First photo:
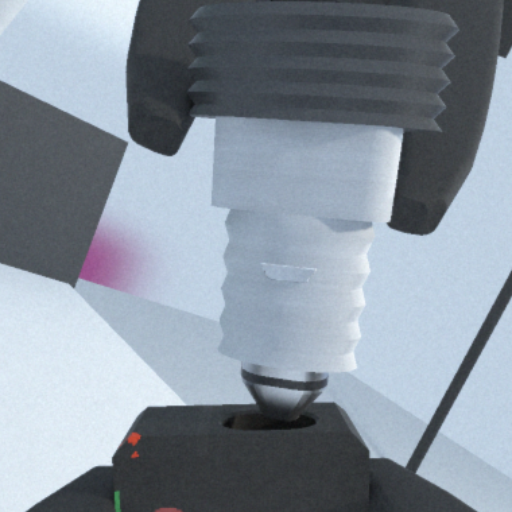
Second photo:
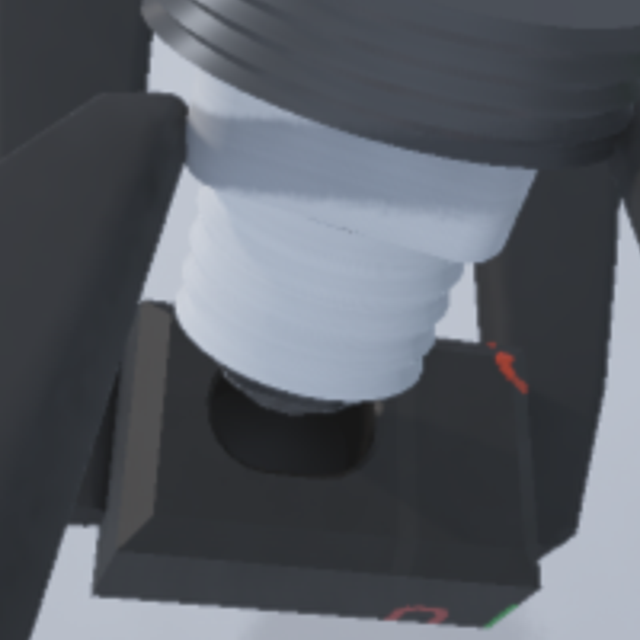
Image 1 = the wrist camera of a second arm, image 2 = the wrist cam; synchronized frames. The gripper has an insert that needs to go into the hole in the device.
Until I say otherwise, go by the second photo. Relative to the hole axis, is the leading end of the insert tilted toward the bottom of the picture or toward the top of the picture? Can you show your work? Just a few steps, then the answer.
Leading end at [280, 391]
50 mm back along its center line: [398, 16]
If it were straight, that would be at [470, 103]
The difference has a component of 80.6 px toward the top of the picture
At about 12.03 px/mm, that's 80.6 / 12.03 = 6.7 mm
Its back end leans asin(6.7 / 50) = 8° that way, so its leading end points toward the bottom of the picture
Answer: Down
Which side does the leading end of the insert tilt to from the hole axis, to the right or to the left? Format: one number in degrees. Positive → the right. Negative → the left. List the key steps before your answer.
Leading end at [280, 391]
50 mm back along its center line: [398, 16]
If it were straight, that would be at [470, 103]
The difference has a component of 67.4 px to the left
At about 14.03 px/mm, that's 67.4 / 14.03 = 4.8 mm
Its back end leans asin(4.8 / 50) = 6° that way, so its leading end points to the right
Answer: +6
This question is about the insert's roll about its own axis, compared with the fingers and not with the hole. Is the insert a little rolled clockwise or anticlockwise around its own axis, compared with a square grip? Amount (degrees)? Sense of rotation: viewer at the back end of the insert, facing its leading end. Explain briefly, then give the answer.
Across its leading end, its midline runs from [250, 382] to [310, 400]
Square in the fingers, that would run from [249, 388] to [311, 395]
So it's rolled about 12° clockwise
Answer: Clockwise, 12°
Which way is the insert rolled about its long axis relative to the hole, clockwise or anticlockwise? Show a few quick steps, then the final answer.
Across its leading end, its midline runs from [250, 382] to [310, 400]
Matched to the hole, that would run from [249, 389] to [311, 394]
So it's rolled about 14° clockwise
Answer: Clockwise
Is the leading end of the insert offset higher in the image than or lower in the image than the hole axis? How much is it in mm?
Higher, 1.1 mm
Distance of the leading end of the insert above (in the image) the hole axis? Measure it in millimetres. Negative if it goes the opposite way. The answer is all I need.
+1.1
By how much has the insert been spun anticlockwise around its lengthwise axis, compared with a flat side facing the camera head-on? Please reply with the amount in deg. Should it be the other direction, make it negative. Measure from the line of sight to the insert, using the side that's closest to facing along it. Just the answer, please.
+1
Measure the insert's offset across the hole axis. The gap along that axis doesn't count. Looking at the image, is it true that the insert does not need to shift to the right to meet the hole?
No
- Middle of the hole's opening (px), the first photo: [268, 419]
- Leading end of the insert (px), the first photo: [280, 415]
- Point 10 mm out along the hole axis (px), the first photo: [267, 360]
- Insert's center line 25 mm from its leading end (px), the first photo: [295, 262]
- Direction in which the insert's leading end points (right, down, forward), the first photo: [-0.07, 0.94, 0.34]
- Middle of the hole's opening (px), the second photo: [296, 410]
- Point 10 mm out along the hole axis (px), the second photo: [326, 366]
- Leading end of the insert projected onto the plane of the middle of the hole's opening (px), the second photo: [277, 396]
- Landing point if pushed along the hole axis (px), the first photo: [280, 421]
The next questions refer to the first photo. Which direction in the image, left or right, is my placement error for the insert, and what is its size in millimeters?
Right, 1.9 mm
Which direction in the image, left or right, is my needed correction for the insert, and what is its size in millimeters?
Left, 1.9 mm
